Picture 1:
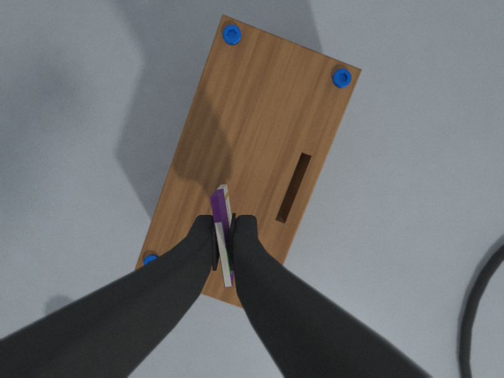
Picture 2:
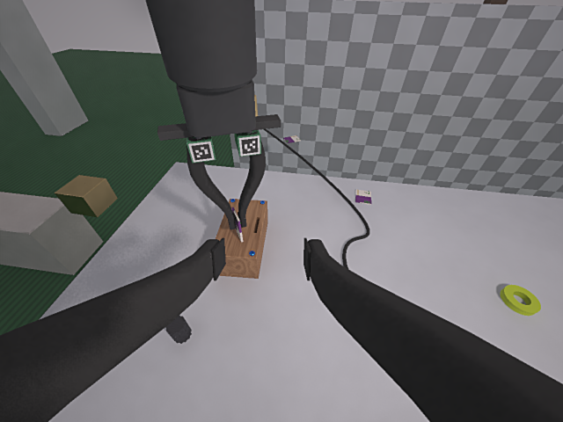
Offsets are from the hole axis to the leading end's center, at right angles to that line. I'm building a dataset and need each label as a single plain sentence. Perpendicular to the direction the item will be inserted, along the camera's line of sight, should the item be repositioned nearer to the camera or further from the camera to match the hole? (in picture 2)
It should be repositioned further from the camera.

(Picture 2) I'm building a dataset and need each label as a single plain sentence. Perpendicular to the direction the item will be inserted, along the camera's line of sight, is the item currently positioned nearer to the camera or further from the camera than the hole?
It is positioned nearer to the camera.

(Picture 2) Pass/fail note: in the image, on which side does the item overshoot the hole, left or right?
Left

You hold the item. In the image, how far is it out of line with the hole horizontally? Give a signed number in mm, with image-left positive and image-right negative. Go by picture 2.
+21 mm

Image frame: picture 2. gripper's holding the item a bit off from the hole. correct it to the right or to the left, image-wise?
to the right

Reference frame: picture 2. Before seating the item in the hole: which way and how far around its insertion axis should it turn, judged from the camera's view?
clockwise 29°

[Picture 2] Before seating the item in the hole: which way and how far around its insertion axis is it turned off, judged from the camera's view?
counterclockwise 29°

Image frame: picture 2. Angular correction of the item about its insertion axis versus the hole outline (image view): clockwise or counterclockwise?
clockwise

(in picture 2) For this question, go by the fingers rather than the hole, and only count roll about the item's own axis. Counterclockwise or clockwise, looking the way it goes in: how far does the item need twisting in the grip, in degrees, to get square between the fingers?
clockwise, 8 degrees

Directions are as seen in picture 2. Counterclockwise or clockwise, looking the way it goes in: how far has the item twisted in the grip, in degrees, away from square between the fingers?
counterclockwise, 8 degrees

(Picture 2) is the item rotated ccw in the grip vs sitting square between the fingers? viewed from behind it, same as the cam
yes
